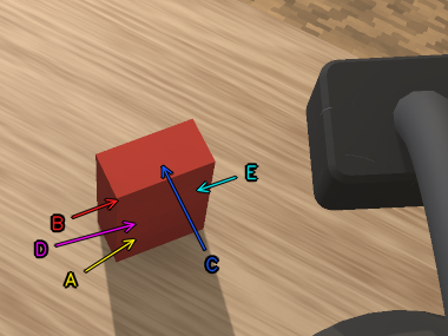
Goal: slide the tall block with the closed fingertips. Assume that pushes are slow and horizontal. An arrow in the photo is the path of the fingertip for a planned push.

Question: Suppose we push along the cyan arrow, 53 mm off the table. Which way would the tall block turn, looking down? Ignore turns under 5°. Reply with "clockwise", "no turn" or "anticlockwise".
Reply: clockwise
